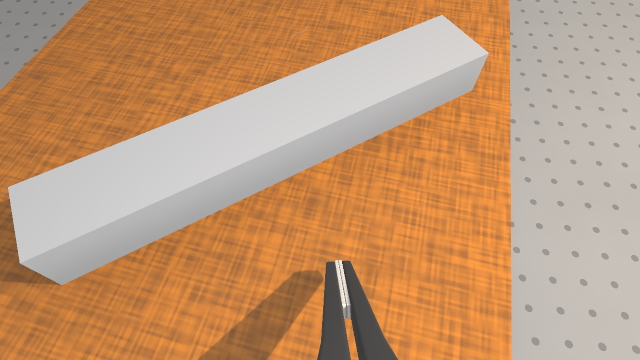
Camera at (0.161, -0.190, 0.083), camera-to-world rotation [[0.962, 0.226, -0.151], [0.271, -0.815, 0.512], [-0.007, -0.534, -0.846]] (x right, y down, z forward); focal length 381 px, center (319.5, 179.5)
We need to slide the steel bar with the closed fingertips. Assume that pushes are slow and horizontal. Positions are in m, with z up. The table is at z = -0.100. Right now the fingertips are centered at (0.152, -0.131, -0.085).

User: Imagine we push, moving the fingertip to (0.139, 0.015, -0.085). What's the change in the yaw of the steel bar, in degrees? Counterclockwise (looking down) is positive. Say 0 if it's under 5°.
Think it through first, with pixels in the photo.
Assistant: The push goes from (338, 265) to (374, 53).
In the photo, it goes mostly up.
The center of mass is at (279, 130).
The push's line passes right of the center of mass.
Pushing up, right of the center of mass, turns it counterclockwise.
Answer: 19
